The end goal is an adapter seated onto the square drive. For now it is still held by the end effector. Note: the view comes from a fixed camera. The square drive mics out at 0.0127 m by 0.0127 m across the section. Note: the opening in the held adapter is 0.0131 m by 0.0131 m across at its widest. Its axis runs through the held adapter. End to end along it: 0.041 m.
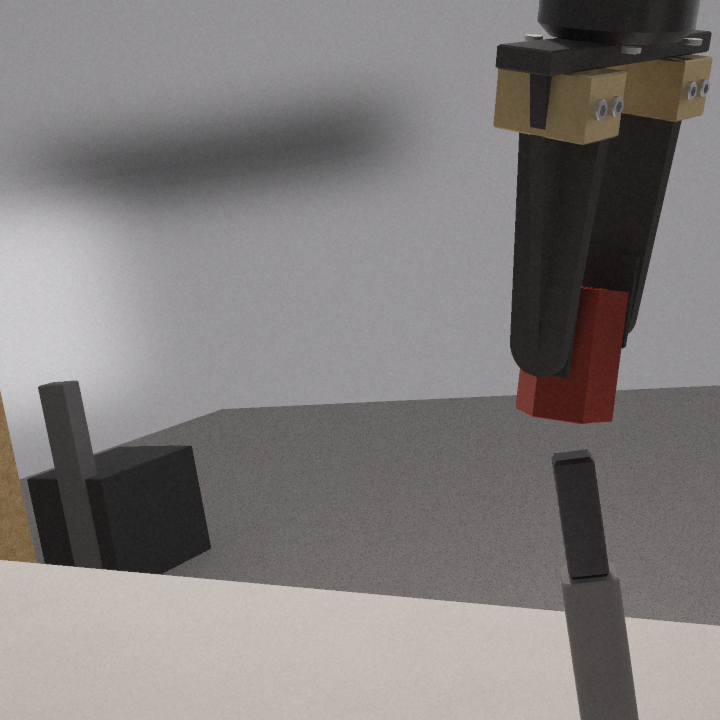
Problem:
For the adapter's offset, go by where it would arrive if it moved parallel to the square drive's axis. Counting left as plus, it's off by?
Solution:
1.0 mm

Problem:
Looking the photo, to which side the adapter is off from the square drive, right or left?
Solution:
Left

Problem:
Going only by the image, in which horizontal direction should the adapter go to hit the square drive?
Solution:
Rightward

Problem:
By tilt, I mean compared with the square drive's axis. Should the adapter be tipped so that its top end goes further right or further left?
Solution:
left

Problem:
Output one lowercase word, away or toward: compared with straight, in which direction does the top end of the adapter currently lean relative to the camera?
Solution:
away
